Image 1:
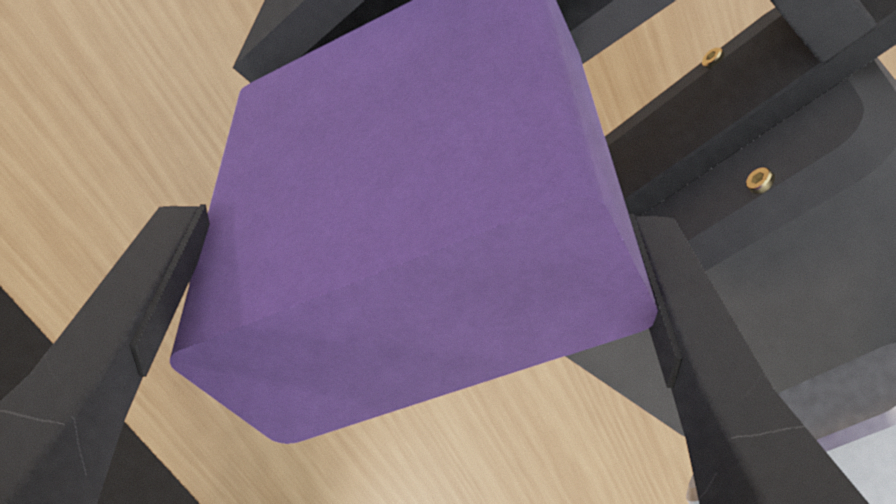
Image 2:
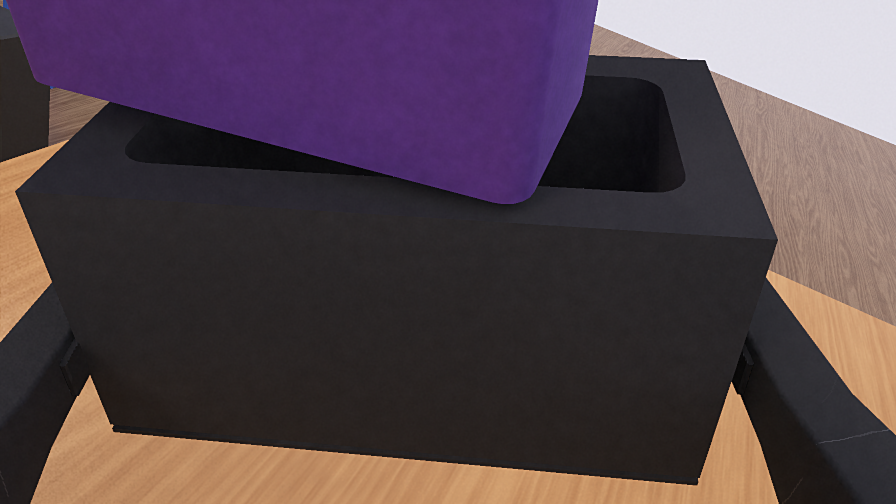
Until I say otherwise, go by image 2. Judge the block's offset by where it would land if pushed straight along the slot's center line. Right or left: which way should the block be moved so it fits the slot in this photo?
right
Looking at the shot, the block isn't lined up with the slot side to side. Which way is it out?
Left
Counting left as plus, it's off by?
10.1 mm
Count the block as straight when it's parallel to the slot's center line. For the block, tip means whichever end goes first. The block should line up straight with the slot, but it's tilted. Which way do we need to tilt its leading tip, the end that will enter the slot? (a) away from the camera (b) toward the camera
b
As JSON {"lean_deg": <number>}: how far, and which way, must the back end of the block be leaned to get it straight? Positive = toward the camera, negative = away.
{"lean_deg": -5}
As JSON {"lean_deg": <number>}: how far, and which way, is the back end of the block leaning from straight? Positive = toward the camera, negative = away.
{"lean_deg": 5}
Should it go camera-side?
Yes.
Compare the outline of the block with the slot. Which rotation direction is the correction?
Counterclockwise
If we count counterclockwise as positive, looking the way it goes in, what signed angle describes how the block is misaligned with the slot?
-14°
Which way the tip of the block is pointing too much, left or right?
It points too much to the left.
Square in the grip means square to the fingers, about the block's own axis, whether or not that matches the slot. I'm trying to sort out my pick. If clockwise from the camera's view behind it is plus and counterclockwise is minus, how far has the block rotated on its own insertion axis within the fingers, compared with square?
-28°
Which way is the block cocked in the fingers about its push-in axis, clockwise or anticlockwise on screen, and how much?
anticlockwise, 28°
